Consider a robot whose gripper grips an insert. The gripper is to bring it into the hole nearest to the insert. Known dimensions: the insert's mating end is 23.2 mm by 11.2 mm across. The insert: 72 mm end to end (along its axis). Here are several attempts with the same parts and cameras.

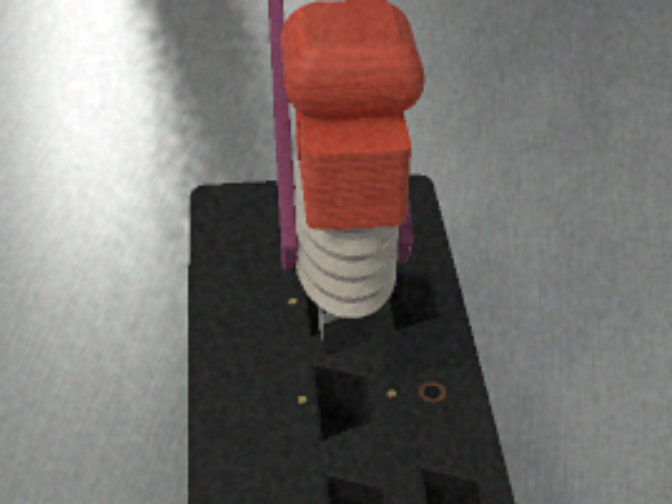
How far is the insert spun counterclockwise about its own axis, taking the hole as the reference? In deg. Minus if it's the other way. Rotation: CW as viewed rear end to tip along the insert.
0
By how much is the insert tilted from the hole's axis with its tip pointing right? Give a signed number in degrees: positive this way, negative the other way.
0
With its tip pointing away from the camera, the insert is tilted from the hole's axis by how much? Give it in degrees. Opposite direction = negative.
0

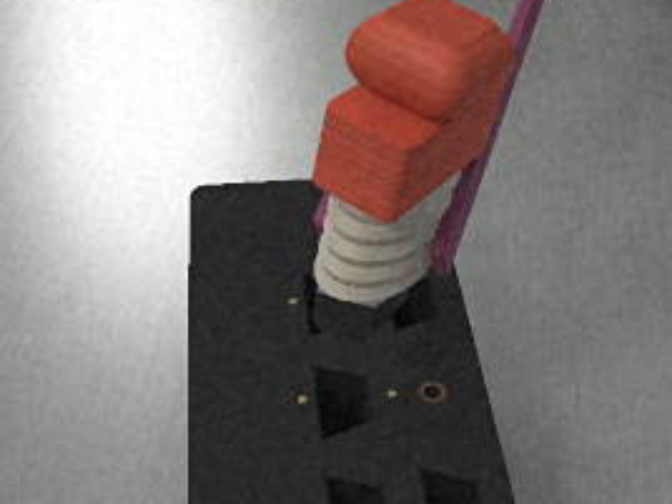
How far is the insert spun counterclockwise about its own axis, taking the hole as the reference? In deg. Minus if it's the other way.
-40
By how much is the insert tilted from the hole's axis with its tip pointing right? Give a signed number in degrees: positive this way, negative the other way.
-10
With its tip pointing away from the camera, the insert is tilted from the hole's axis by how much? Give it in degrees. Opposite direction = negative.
0

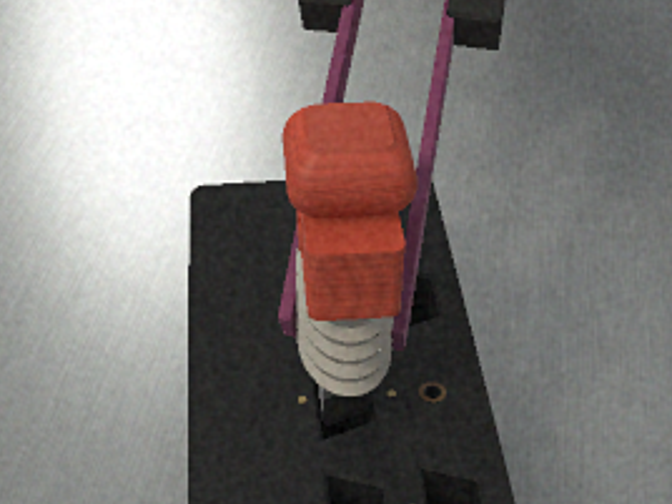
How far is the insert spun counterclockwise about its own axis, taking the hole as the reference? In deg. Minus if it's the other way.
0
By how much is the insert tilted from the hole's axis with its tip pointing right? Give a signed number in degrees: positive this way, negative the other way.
0
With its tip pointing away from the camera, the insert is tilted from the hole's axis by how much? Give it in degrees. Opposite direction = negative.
0

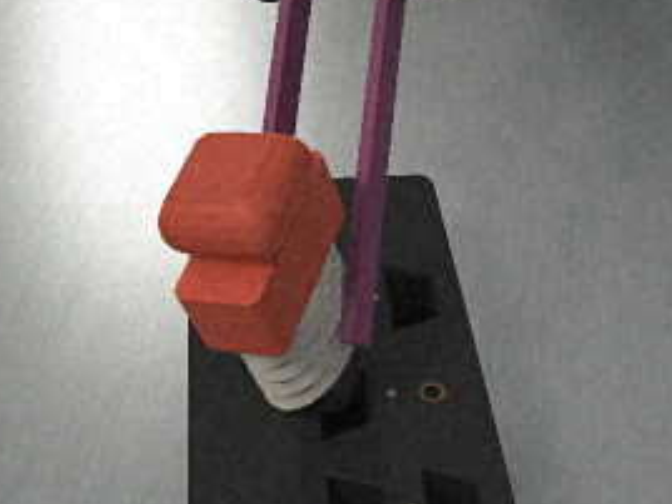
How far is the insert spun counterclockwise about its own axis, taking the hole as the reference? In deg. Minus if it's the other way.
-26
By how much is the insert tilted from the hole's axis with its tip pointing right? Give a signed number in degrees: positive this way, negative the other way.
16
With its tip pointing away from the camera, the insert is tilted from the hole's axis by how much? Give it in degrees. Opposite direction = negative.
10

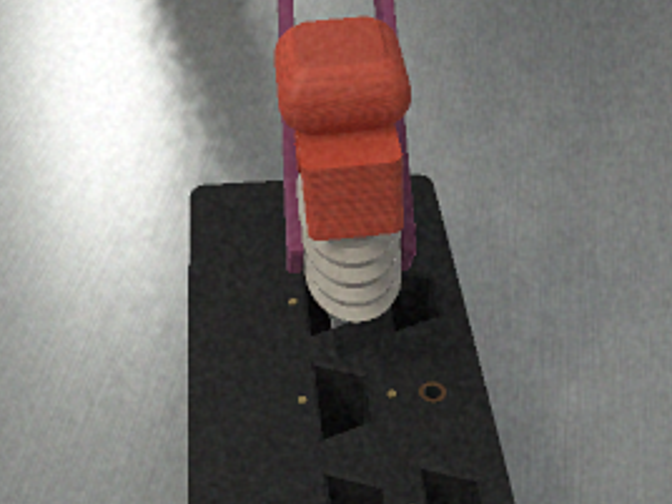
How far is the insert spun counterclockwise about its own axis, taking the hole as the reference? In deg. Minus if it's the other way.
0
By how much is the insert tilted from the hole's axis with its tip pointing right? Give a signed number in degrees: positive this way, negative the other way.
4
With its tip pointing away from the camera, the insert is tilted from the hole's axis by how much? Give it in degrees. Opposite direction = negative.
1

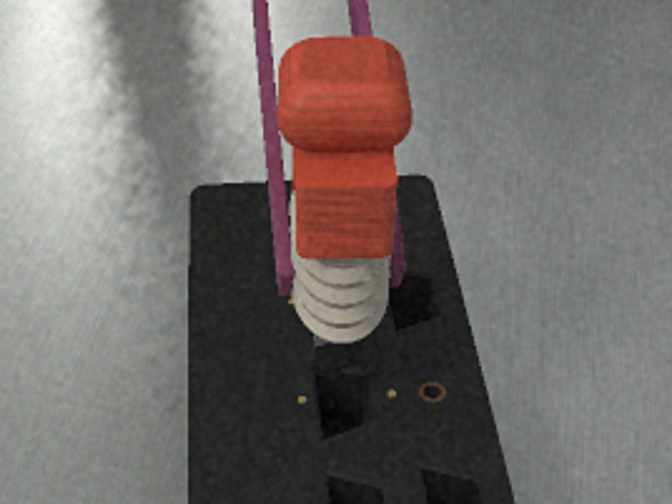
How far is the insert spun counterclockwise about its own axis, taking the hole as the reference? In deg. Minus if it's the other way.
-3
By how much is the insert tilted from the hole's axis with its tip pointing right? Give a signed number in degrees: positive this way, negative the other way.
0
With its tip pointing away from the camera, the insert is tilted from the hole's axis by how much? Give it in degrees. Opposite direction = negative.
0
